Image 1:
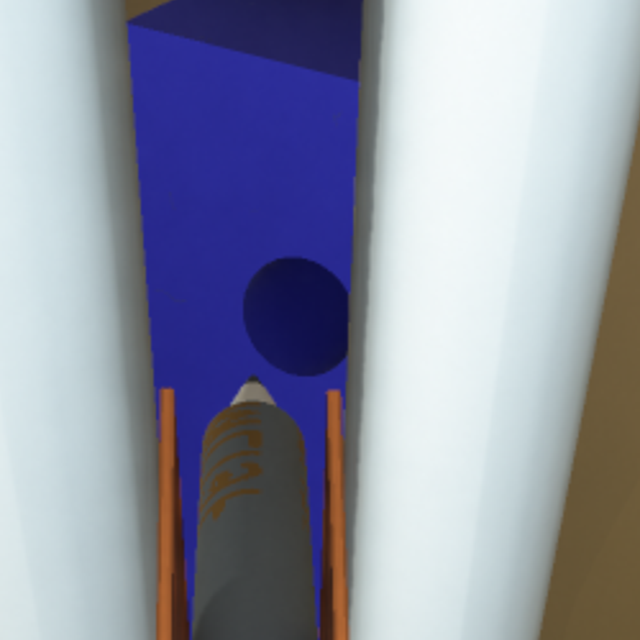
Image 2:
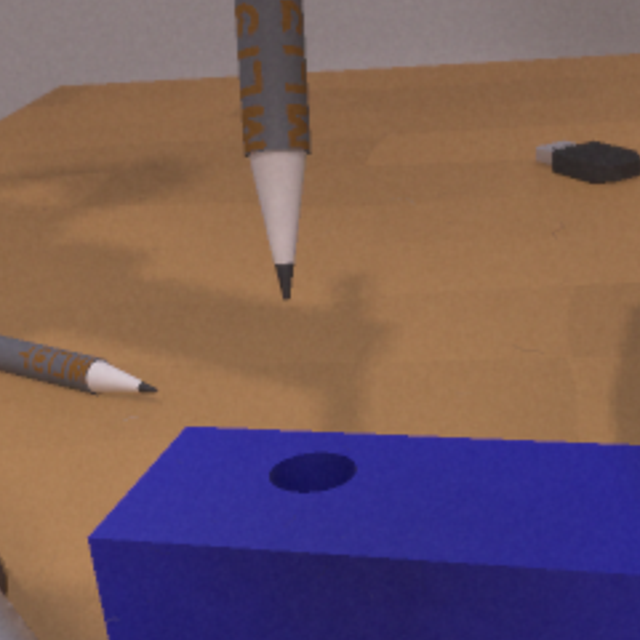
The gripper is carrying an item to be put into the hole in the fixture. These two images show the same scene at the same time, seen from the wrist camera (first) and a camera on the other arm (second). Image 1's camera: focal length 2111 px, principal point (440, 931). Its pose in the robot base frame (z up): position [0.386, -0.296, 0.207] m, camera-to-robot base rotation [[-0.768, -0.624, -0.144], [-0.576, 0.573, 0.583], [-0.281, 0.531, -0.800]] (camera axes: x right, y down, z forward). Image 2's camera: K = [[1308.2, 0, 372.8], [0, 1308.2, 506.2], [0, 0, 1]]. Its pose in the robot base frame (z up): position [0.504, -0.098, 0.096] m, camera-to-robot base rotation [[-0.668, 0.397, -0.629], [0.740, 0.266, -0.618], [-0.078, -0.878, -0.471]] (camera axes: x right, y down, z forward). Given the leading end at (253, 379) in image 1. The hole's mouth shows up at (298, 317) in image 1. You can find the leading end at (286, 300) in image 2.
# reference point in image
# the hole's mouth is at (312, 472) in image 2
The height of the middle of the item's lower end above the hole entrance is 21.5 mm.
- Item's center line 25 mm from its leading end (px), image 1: (253, 488)
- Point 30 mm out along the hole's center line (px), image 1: (176, 427)
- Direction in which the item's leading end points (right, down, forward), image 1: [-0.08, -0.54, 0.84]
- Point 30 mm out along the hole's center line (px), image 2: (287, 240)
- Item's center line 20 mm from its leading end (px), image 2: (276, 129)
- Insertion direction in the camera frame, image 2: [0.08, 0.88, 0.47]
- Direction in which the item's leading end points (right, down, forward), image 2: [0.05, 0.99, 0.13]
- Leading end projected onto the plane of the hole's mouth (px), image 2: (304, 459)
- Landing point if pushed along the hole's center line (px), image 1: (335, 304)

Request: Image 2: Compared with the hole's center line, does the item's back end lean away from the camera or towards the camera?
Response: Away

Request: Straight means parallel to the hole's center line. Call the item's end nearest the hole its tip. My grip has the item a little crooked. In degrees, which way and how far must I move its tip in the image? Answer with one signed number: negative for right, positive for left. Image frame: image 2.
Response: -3°

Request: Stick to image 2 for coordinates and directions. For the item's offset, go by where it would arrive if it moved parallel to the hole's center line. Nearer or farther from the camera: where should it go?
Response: nearer

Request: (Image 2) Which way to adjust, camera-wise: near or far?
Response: Near.
